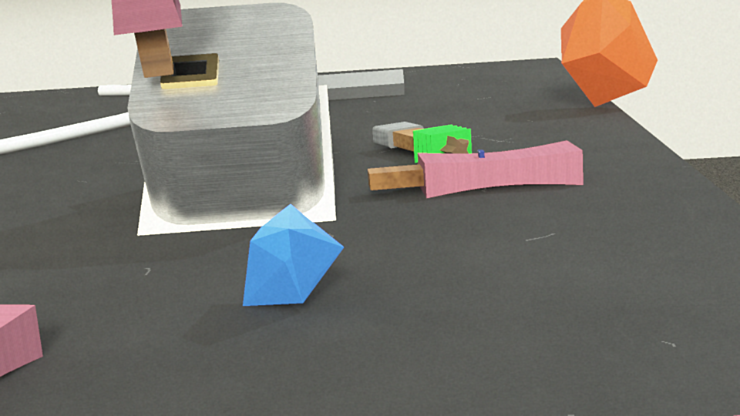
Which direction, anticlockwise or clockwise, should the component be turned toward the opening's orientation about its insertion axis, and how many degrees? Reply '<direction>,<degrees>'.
clockwise,5.9
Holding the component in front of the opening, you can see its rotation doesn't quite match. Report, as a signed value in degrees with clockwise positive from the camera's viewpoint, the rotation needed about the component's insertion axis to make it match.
+5.9 degrees
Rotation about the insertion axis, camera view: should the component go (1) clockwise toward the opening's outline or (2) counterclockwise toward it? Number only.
1
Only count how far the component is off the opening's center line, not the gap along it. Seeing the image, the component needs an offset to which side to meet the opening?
The right
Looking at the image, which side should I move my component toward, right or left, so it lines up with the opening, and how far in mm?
Right, 8.6 mm
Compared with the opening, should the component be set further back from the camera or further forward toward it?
Further back
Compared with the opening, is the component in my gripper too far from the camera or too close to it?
It's too close to the camera.
